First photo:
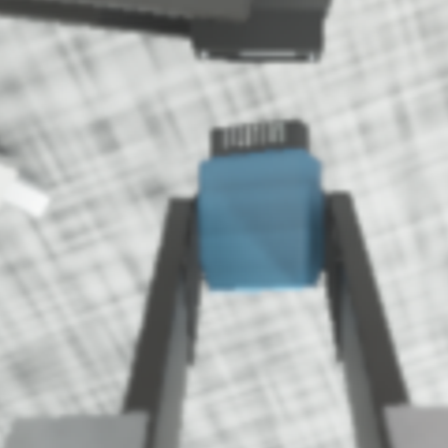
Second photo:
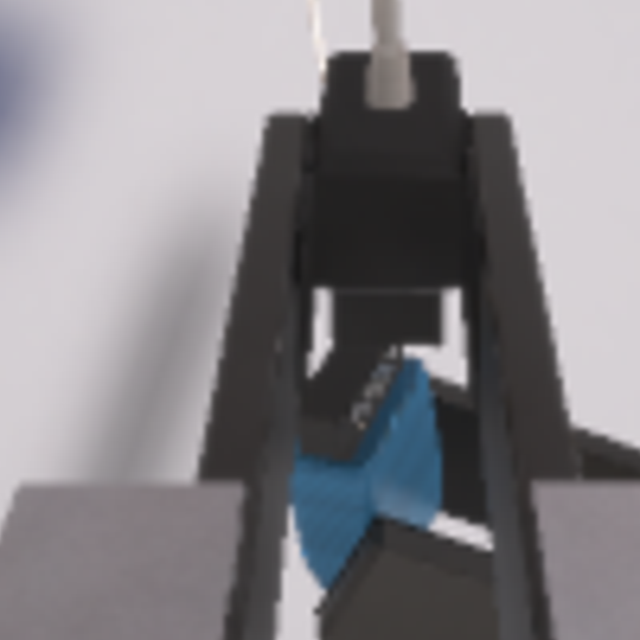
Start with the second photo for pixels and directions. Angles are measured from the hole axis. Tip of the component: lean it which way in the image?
Right

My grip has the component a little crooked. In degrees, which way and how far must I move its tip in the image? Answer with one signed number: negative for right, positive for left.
-8°

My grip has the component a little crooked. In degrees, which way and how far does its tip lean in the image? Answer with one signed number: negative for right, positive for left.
8°

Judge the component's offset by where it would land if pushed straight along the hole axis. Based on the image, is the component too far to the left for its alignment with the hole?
Yes

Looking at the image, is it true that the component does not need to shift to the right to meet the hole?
No
